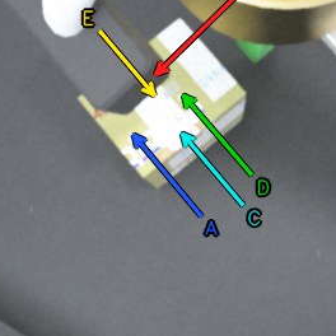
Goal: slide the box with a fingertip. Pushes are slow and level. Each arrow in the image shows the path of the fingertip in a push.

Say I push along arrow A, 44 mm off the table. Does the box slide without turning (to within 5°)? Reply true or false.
false
